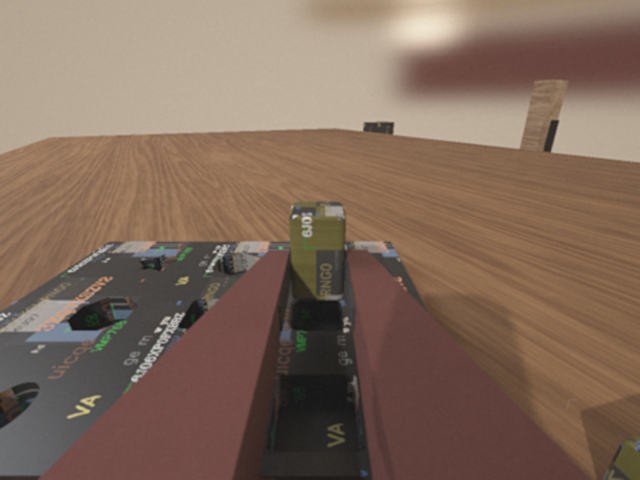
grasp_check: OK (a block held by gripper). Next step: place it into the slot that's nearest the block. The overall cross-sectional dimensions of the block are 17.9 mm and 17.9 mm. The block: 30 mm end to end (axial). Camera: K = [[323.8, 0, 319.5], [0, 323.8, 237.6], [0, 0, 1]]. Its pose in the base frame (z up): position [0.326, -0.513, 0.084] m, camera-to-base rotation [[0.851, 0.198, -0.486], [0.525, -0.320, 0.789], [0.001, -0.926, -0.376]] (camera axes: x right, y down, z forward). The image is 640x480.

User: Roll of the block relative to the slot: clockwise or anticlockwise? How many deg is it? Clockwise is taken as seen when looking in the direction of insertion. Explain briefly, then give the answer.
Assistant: Across its tip, its midline runs from (295, 287) to (340, 287)
Matched to the slot, that would run from (295, 287) to (340, 287)
So it's rolled about 0°
Answer: 0 deg

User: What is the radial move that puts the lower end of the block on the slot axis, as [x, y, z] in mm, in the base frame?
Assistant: [0.1, -0.5, 0.0]

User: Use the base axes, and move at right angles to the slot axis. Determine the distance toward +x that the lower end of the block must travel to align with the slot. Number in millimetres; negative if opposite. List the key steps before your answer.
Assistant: Move to the right ≈ -0.2 mm, along [0.85, 0.53, 0.00]
Move away from the viewer ≈ -0.5 mm, along [-0.53, 0.85, 0.00]
x: -0.2 × 0.85 + -0.5 × -0.53 = 0.1 mm
Answer: 0.1

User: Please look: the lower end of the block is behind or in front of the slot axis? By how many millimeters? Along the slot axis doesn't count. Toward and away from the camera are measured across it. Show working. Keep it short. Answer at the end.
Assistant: Tip at (317, 287), slot at (317, 312)
Gap along the axis ≈ 10.5 mm
Pushed straight in, it lands at (317, 312)
Its miss has a component of 0.8 px away from the viewer
Scale that way ≈ 1.58 px/mm
Offset = 0.8 / 1.58 = 0.5 mm
Answer: 0.5 mm behind

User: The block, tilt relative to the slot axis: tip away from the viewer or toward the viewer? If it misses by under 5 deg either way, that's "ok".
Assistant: ok

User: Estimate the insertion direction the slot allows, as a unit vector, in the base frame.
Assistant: [0.00, 0.00, -1.00]

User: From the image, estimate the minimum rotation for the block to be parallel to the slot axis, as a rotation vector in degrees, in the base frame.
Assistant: [0, 0, 0]

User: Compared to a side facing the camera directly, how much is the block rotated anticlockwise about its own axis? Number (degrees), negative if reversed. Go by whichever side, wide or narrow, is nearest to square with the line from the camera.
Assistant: 0
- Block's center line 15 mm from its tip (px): (317, 250)
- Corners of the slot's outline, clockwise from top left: (293, 298), (341, 298), (344, 329), (289, 329)
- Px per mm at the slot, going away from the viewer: 1.6
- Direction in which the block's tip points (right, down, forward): [0.00, 0.93, 0.37]
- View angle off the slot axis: 55 deg
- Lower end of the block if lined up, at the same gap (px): (317, 288)
